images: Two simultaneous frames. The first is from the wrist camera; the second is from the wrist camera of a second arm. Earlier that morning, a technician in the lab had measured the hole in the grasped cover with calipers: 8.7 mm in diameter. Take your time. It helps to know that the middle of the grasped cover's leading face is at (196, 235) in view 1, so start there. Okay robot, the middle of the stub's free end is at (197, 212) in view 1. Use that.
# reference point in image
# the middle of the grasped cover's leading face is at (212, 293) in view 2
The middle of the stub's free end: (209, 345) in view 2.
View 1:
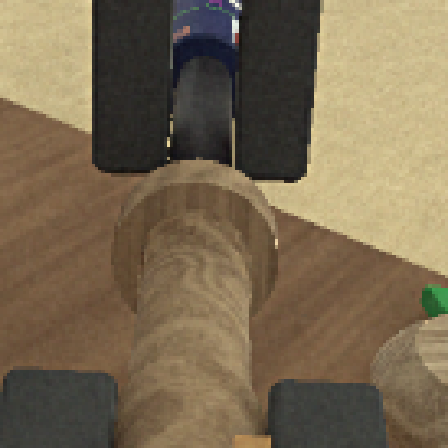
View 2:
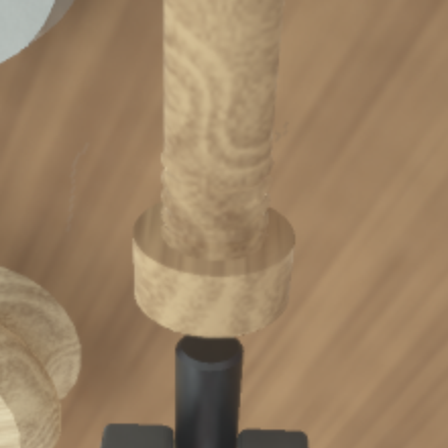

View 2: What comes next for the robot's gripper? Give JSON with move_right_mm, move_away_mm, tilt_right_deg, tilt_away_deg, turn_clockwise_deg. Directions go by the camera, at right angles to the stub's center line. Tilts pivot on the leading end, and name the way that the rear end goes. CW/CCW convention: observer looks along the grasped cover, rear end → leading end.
{"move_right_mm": 0.0, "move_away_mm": 0.1, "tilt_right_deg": 0, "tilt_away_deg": 0, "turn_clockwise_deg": 0}
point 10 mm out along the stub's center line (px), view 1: (196, 243)
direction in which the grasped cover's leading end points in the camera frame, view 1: [0.00, -0.45, 0.89]
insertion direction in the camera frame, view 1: [0.00, -0.45, 0.89]
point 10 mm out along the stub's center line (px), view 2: (212, 275)
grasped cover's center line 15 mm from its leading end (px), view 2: (216, 173)
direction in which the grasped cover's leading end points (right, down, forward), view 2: [-0.05, 0.74, 0.67]
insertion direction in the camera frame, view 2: [-0.05, 0.74, 0.67]
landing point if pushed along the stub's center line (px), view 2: (209, 345)
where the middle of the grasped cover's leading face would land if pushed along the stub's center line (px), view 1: (197, 211)
